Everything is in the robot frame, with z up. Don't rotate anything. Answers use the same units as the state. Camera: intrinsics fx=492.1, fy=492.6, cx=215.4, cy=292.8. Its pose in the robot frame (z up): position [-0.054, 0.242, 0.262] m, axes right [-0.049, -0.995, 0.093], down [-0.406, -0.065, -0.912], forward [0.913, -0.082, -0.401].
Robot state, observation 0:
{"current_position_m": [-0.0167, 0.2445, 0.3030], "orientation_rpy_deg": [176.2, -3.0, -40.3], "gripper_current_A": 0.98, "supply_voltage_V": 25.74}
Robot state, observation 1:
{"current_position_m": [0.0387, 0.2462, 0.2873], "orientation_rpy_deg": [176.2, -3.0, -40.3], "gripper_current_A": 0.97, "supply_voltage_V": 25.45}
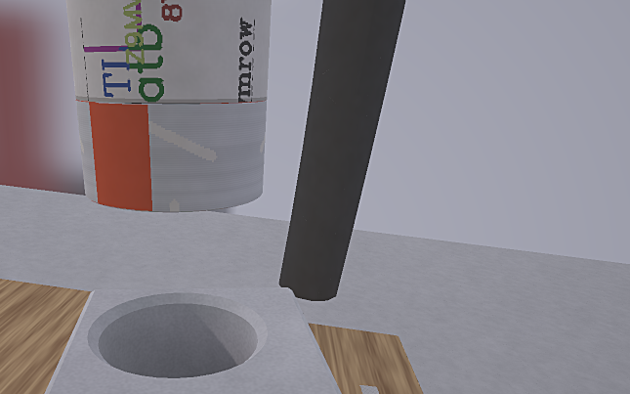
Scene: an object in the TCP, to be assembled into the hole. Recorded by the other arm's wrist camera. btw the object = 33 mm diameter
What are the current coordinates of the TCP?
[0.0387, 0.2462, 0.2873]
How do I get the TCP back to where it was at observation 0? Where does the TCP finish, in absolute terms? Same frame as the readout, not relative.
[-0.0167, 0.2445, 0.3030]
